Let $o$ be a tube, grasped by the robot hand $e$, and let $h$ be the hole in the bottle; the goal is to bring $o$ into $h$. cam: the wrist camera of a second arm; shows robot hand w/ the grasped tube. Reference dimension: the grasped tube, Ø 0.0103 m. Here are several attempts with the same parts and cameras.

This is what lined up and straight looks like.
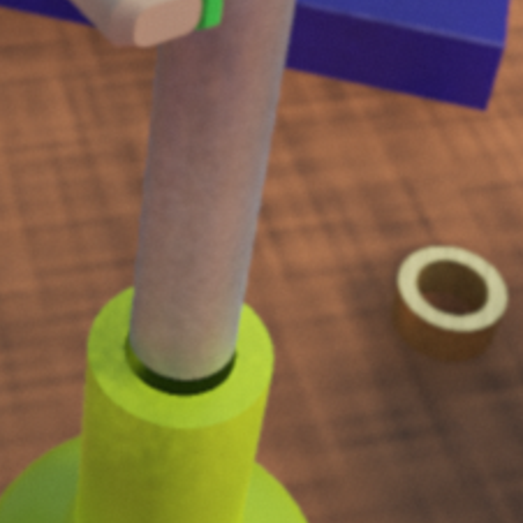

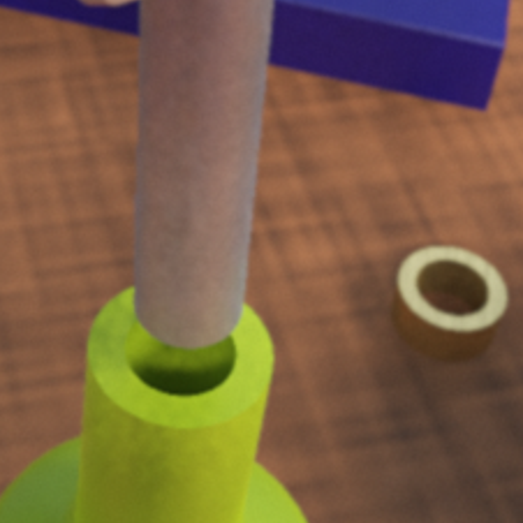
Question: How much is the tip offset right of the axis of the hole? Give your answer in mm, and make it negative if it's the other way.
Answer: 0.1

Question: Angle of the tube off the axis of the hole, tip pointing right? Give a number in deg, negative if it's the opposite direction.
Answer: 3

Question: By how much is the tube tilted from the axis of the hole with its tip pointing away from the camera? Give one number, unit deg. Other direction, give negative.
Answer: 2

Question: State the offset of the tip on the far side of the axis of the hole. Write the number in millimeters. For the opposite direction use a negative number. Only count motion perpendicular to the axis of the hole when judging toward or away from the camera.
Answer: 0.1

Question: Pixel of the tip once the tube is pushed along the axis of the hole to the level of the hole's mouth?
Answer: [181, 349]

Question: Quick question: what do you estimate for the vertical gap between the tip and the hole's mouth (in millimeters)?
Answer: 6.9 mm
